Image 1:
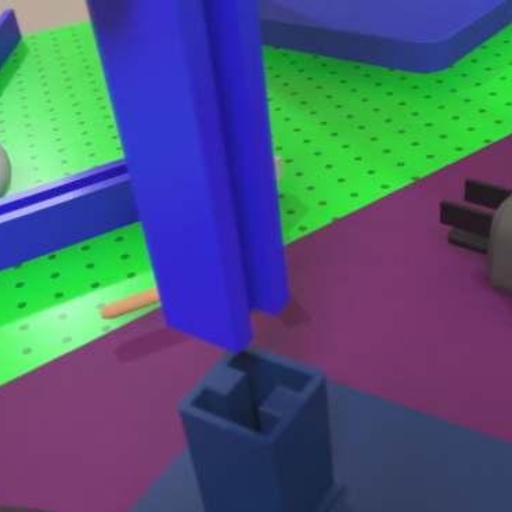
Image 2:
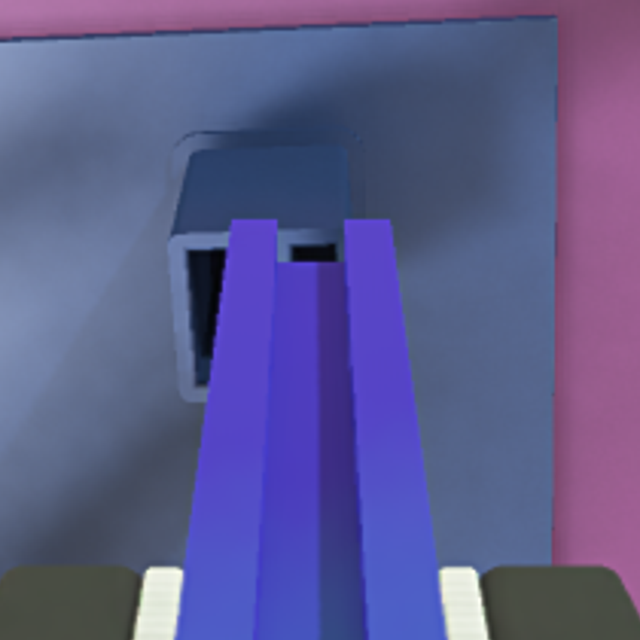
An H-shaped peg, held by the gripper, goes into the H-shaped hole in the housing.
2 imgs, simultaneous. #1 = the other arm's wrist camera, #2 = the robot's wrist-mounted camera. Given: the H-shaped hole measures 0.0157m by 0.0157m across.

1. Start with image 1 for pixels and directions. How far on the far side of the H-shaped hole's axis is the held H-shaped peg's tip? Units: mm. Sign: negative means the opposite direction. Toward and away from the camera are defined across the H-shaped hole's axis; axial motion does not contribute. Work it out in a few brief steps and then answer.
Image 1: tip at [228, 317], H-shaped hole at [252, 389]
Image 2: tip at [310, 289], H-shaped hole at [264, 317]
Let g be the gap along the axis, d the offset away from image 1's camera, and s the offset to the right in image 1
s ≈ -1.9 mm
In image 1 it looks 12.9 mm out along the axis: 0.72 g + 0.7 d + 0.01 s = 12.9
In image 2 it looks -3.0 mm out along the axis: 0.39 g - 0.67 d + 0.63 s = -3.0
Solving: g = 9.8 mm, d = 8.4 mm
So: 8.4

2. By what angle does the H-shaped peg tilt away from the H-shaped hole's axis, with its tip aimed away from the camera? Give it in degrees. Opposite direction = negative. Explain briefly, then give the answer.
If it were straight, the H-shaped peg would be seen about 51° from end-on
It's seen about 51° from end-on
Its tail end leans 51 - 51 = 0°
So: 0
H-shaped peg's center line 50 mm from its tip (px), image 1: [177, 27]
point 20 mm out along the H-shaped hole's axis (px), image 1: [237, 299]
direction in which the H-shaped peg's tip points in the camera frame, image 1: [0.12, 0.76, 0.63]
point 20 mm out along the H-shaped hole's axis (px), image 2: [259, 398]
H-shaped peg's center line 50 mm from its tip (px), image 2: [310, 552]
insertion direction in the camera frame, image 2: [0.00, -0.35, 0.94]
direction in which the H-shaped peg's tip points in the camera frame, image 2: [0.00, -0.35, 0.94]
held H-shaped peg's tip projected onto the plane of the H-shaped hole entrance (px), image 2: [310, 255]
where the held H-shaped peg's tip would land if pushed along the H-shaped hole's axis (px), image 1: [236, 359]
